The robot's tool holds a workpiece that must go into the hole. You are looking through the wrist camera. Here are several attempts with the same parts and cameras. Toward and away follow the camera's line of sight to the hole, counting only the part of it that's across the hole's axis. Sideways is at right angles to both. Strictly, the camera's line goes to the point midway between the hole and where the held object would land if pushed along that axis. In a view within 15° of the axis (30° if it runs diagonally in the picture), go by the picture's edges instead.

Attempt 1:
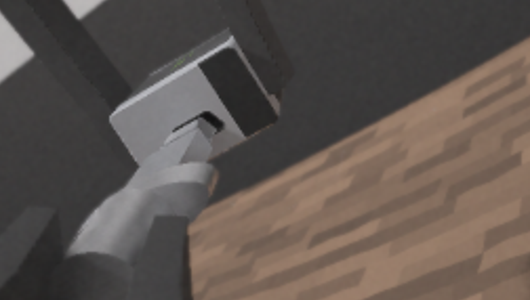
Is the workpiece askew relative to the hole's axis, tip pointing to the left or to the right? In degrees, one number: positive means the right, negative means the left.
0
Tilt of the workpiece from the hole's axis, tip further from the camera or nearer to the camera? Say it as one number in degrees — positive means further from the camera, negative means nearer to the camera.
0
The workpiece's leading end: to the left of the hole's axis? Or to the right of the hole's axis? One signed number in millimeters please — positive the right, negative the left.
-0.9
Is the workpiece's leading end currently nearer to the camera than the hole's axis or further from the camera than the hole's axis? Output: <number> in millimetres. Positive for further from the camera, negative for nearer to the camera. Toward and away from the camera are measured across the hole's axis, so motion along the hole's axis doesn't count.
1.7
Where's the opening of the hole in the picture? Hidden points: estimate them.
x=196, y=130

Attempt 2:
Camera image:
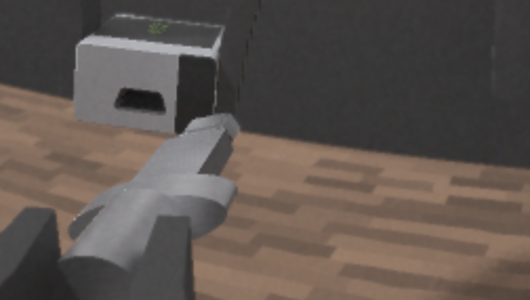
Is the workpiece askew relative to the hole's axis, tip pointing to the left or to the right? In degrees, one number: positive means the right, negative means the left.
5
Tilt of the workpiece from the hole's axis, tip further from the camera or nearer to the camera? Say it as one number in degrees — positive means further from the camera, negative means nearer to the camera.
-4
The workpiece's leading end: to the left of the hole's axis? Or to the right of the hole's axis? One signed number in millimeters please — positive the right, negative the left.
20.3
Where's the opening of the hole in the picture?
x=140, y=101
